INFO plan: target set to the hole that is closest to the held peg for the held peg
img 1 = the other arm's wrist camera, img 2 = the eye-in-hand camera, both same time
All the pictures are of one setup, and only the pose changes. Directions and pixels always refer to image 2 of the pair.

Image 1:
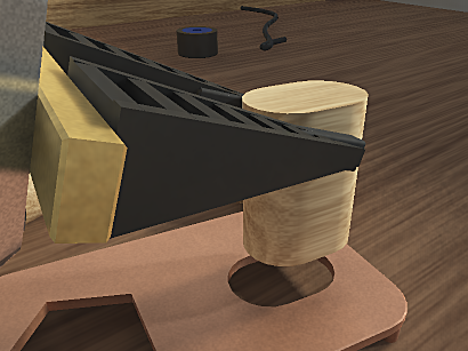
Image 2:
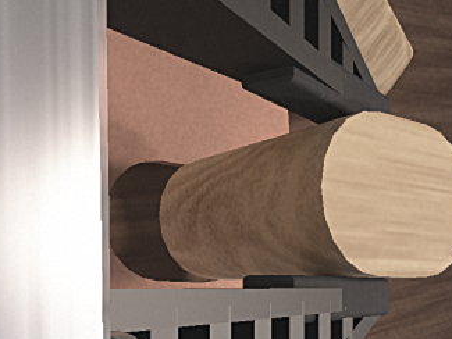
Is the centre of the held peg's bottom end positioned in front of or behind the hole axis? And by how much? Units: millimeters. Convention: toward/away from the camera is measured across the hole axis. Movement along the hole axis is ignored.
behind, 4 mm
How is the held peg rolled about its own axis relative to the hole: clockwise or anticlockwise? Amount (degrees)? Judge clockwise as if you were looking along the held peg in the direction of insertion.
anticlockwise, 1°

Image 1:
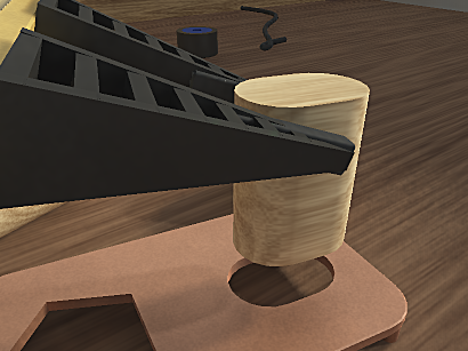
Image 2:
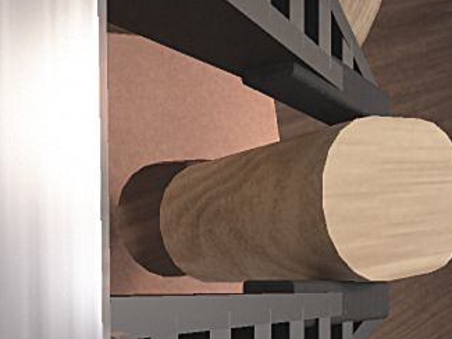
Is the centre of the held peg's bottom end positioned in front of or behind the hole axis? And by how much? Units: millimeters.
0 mm
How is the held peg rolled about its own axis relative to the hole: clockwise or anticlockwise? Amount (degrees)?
clockwise, 3°
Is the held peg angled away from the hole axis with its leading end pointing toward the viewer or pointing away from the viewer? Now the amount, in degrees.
toward, 1°

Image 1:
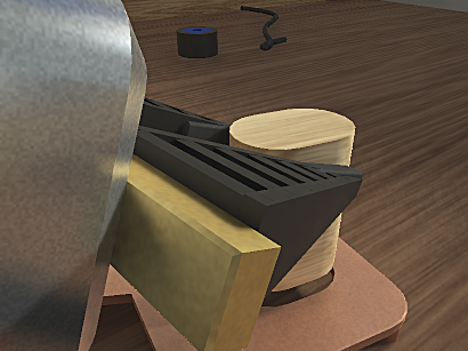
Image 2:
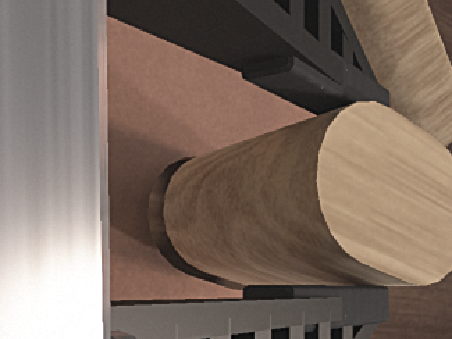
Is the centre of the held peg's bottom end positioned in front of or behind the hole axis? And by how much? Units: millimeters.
0 mm
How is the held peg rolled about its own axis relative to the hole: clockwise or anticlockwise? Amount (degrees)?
0°
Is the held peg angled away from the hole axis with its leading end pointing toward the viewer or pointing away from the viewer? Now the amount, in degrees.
0°

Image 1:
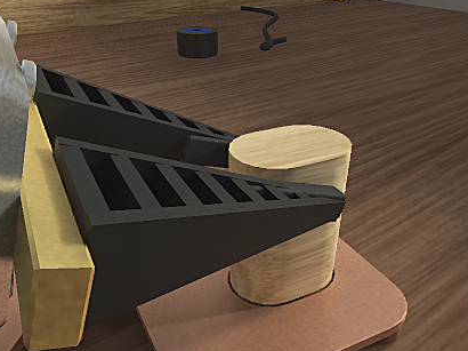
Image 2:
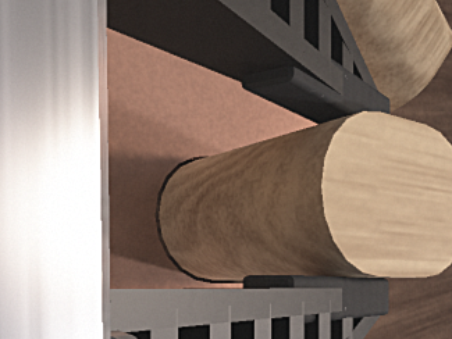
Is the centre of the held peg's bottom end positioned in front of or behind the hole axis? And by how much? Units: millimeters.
0 mm
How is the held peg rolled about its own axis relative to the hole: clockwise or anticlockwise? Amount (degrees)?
0°
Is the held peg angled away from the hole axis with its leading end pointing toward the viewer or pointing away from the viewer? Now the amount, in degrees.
0°
